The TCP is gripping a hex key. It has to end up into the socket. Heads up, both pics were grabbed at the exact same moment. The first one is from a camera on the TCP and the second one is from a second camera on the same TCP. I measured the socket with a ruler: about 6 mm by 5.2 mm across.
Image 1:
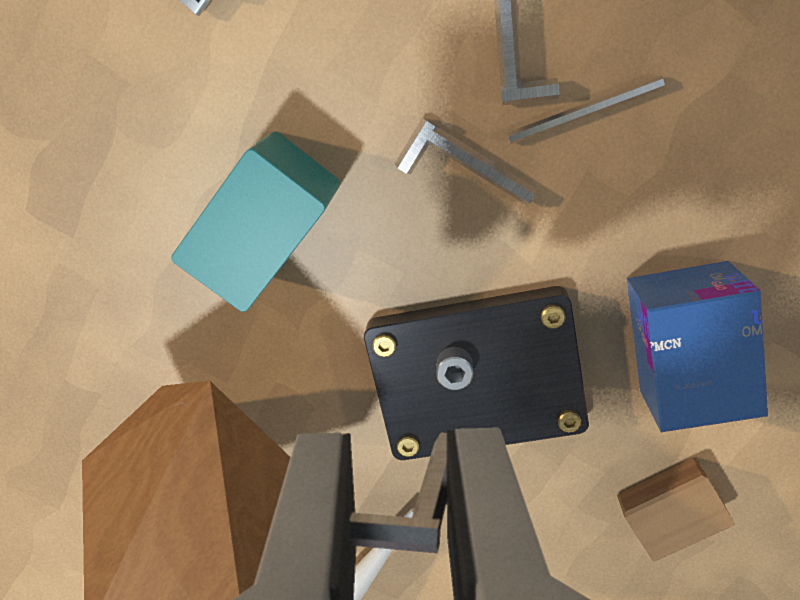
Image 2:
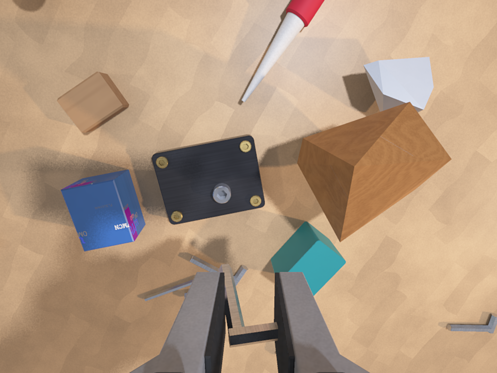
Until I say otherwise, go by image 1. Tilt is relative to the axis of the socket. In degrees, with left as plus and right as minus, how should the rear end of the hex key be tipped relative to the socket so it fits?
-7°
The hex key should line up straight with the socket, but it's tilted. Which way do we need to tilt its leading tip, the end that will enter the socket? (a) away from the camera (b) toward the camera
b
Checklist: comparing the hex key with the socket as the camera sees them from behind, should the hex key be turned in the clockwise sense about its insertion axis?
No
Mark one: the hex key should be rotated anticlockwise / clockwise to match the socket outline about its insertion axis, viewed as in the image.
anticlockwise
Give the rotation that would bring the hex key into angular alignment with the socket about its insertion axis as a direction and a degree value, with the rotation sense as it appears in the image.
anticlockwise 10 deg
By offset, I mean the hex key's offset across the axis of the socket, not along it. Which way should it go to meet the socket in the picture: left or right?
Right
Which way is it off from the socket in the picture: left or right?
Left
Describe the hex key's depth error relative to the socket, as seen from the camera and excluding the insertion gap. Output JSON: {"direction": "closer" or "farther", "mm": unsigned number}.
{"direction": "closer", "mm": 12}
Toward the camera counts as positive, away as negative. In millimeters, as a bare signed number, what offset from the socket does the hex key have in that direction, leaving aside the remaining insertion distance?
12
